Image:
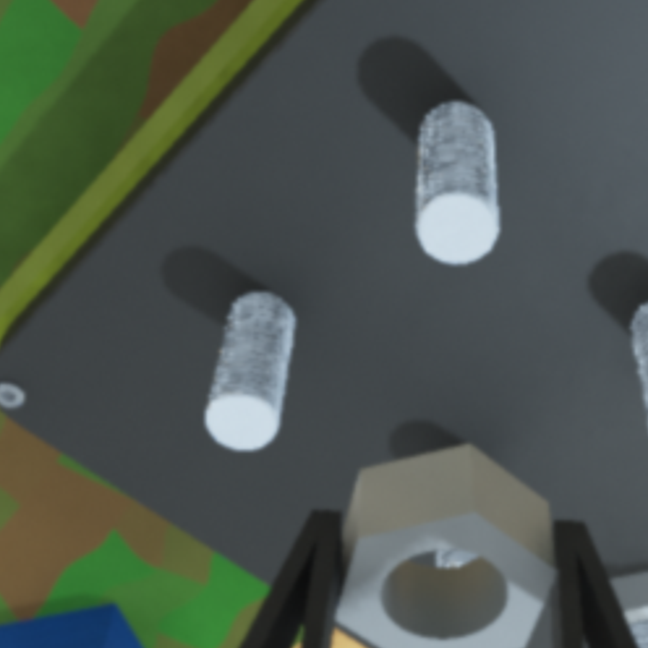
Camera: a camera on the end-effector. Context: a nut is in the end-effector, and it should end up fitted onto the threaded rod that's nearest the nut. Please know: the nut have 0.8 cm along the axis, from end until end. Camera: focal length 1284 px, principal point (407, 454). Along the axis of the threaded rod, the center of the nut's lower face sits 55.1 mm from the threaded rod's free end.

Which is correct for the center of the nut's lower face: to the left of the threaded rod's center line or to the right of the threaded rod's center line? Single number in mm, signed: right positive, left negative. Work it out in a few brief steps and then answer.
Leading end at (441, 523), threaded rod at (457, 229)
Gap along the axis ≈ 55.1 mm
Pushed straight on, it lands at (442, 207)
Its miss has a component of 14.8 px left
Scale that way ≈ 8.42 px/mm
Offset = 14.8 / 8.42 = 1.8 mm
=> -1.8
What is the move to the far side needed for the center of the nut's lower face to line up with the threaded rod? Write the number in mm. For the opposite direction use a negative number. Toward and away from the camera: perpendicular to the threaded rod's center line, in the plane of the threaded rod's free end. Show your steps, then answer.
Leading end at (441, 523), threaded rod at (457, 229)
Gap along the axis ≈ 55.1 mm
Pushed straight on, it lands at (442, 207)
Its miss has a component of 22.8 px to the near side
Scale that way ≈ 7.47 px/mm
Offset = 22.8 / 7.47 = 3.1 mm
=> +3.1
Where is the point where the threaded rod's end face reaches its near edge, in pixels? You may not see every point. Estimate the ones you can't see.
(457, 193)
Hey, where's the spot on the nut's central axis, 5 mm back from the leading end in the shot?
(443, 565)
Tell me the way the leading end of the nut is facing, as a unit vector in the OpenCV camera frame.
[-0.01, -0.64, 0.77]
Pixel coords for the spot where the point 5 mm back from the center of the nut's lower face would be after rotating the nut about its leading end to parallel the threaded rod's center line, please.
(441, 565)
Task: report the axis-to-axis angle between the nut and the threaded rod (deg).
2°
